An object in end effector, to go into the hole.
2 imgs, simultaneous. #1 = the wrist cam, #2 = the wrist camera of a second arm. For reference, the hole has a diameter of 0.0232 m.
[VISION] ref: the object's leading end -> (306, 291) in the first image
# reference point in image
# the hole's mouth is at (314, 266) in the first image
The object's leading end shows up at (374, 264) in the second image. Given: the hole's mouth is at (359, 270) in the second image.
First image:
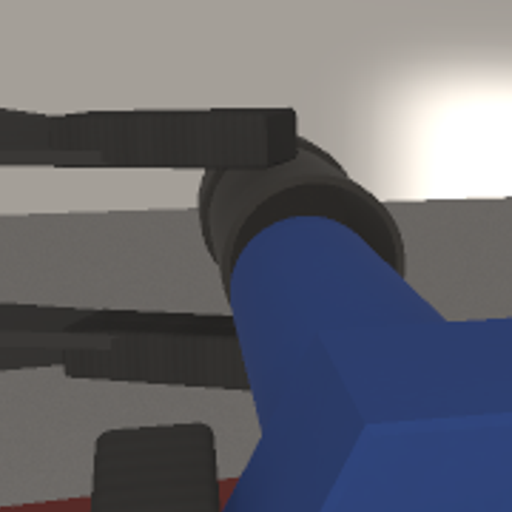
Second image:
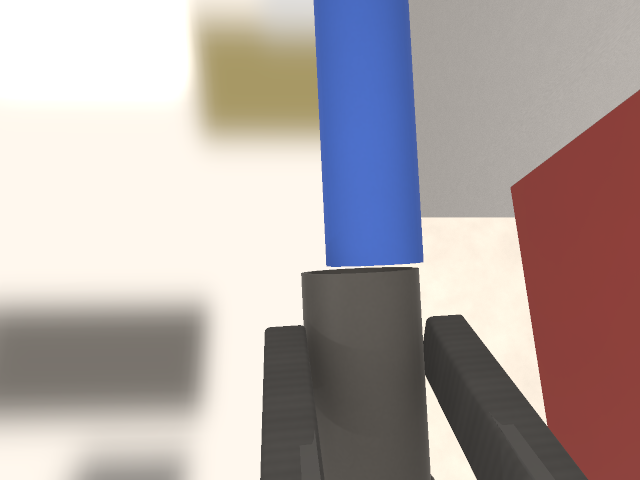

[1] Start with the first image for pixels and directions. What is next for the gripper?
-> Shift the object 1 mm right and 3 mm up in the image. Then guide it straight in.
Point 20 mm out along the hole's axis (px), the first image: (336, 299)
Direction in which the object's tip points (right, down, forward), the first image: [-0.13, -0.08, 0.99]
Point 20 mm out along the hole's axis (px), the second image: (354, 180)
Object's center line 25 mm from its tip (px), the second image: (368, 150)
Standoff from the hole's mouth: 1 mm
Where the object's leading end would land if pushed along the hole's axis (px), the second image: (374, 269)
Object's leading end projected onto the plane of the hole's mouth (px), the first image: (305, 289)
